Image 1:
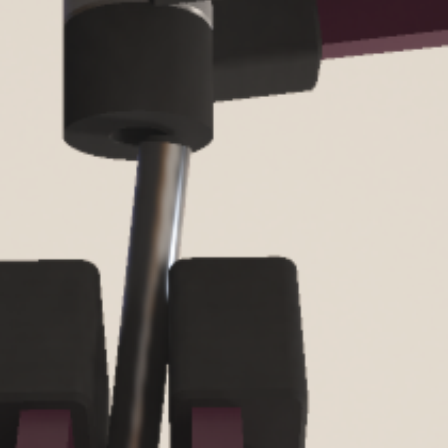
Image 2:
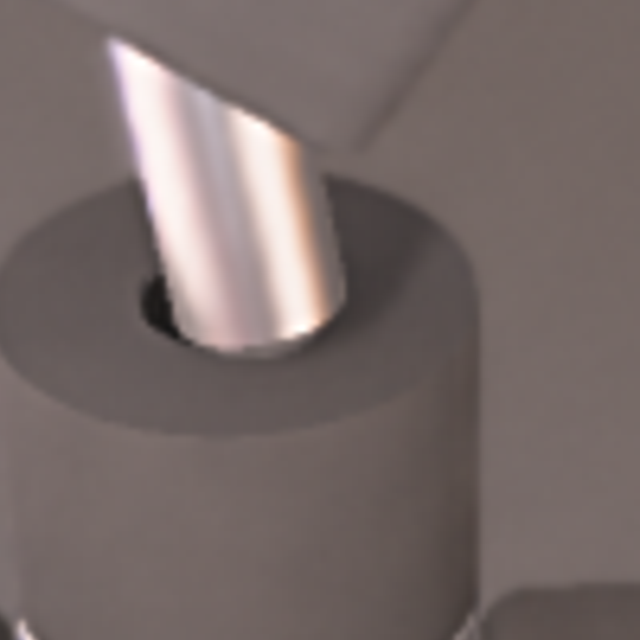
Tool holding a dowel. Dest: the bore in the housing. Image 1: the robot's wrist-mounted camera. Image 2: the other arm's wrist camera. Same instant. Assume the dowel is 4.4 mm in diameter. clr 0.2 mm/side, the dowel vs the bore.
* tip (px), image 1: (166, 138)
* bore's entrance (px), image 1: (138, 137)
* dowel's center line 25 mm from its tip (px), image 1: (134, 432)
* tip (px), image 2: (266, 331)
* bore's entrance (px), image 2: (232, 294)
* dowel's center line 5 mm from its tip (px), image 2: (227, 152)
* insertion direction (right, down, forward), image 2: [0.01, 0.74, 0.67]
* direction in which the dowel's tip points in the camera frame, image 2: [0.17, 0.80, 0.57]
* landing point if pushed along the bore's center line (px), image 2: (267, 346)
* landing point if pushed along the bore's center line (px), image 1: (166, 132)

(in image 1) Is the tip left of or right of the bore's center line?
right

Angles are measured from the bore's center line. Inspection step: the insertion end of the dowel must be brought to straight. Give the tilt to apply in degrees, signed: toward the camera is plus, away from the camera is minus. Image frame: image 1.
-10°

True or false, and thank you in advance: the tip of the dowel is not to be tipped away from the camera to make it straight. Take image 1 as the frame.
False

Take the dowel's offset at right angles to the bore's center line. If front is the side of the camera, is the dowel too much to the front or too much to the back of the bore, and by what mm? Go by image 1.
Too much to the front, 1.1 mm.

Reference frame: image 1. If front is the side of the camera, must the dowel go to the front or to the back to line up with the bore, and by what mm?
To the back, 1.1 mm.

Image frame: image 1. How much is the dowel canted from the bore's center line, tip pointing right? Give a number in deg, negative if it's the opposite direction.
7

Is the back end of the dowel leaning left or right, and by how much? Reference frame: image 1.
Left, 7°

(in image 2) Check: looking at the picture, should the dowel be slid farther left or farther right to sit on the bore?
Farther left

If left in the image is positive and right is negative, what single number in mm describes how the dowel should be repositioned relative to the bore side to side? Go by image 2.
+0.8 mm

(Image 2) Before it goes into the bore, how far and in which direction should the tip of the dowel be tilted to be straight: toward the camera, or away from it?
8° away from the camera

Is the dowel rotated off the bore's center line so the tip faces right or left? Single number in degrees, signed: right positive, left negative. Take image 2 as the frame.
9

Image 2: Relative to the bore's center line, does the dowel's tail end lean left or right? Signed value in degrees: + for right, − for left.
-9
